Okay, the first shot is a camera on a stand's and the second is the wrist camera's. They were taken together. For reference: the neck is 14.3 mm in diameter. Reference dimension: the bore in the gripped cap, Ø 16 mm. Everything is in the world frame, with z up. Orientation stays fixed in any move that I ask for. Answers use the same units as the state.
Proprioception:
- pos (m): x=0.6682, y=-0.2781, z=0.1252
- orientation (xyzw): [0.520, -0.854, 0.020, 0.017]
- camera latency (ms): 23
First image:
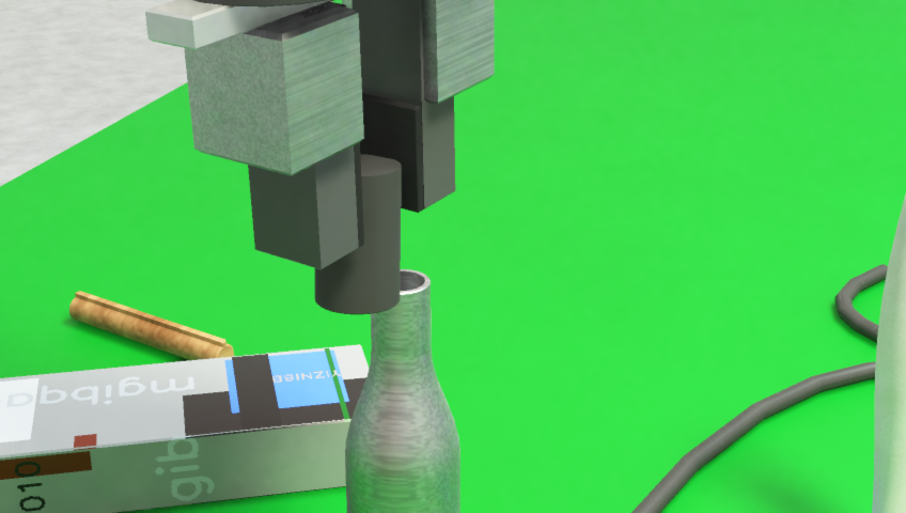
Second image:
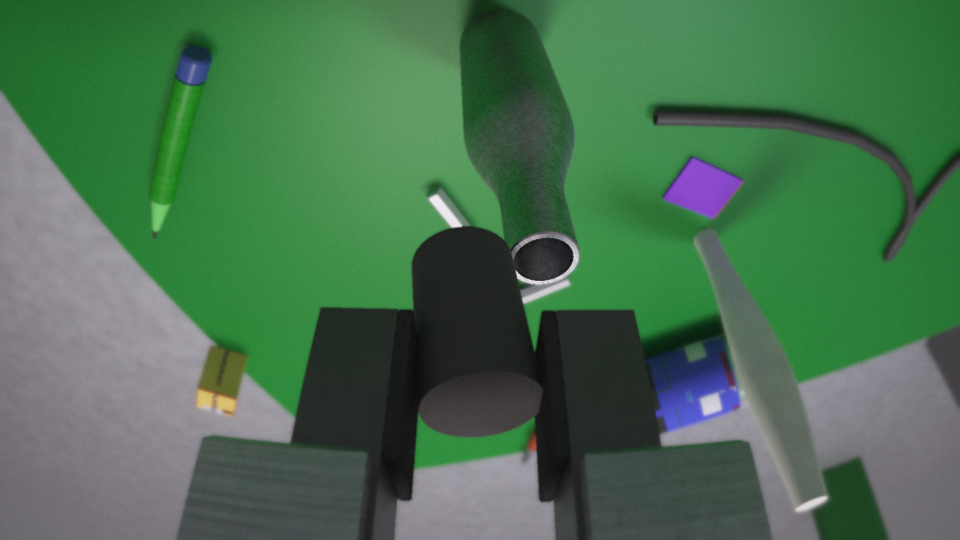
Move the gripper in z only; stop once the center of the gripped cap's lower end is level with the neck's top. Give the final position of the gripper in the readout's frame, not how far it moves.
x=0.6682, y=-0.2781, z=0.1243
